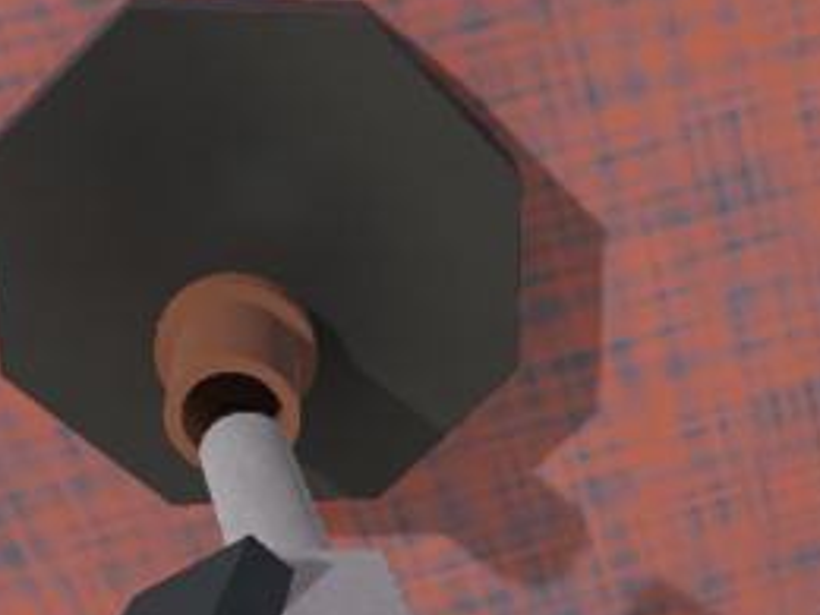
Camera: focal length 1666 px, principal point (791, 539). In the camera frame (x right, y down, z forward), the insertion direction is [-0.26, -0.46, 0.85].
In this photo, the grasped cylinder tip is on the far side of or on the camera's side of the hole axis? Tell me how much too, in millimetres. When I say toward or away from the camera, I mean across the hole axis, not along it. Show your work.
Leading end at (245, 451), hole at (232, 417)
Gap along the axis ≈ 12.0 mm
Pushed straight in, it lands at (247, 404)
Its miss has a component of 13.8 px towards the camera
Scale that way ≈ 8.68 px/mm
Offset = 13.8 / 8.68 = 1.6 mm
Final answer: camera's side, 1.6 mm

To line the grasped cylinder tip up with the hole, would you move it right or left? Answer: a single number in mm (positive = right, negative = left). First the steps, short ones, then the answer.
Leading end at (245, 451), hole at (232, 417)
Gap along the axis ≈ 12.0 mm
Pushed straight in, it lands at (247, 404)
Its miss has a component of 13.9 px right
Scale that way ≈ 9.95 px/mm
Offset = 13.9 / 9.95 = 1.4 mm
Final answer: -1.4

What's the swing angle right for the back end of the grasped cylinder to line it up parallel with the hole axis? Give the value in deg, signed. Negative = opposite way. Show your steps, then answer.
Leading end at (245, 451)
30 mm back along its center line: (297, 600)
If it were straight, that would be at (237, 598)
The difference has a component of 59.7 px right
At about 12.31 px/mm, that's 59.7 / 12.31 = 4.8 mm
Its back end leans asin(4.8 / 30) = 9° that way, so its leading end points left
Final answer: -9

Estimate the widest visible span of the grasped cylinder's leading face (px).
89 px

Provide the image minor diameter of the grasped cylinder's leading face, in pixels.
76 px

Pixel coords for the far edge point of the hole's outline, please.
(230, 461)

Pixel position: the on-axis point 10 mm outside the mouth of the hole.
(230, 456)

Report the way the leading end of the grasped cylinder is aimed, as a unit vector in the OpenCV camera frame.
[-0.41, -0.47, 0.79]
